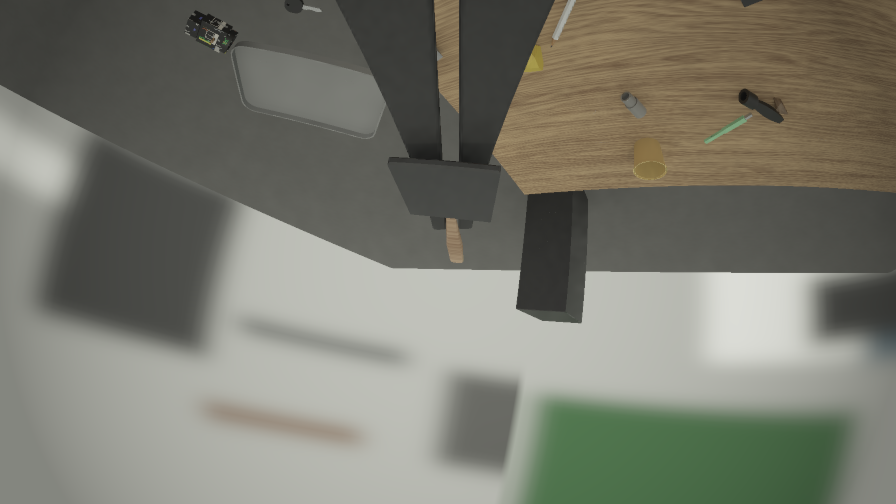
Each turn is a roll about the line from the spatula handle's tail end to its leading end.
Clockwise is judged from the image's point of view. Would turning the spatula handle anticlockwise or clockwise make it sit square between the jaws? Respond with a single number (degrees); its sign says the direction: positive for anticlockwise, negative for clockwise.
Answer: 8
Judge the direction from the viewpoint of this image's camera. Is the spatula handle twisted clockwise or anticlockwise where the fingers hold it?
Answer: Clockwise
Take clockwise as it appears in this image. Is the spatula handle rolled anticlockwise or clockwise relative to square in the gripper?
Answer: Clockwise
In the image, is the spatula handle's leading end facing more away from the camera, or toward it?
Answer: Away
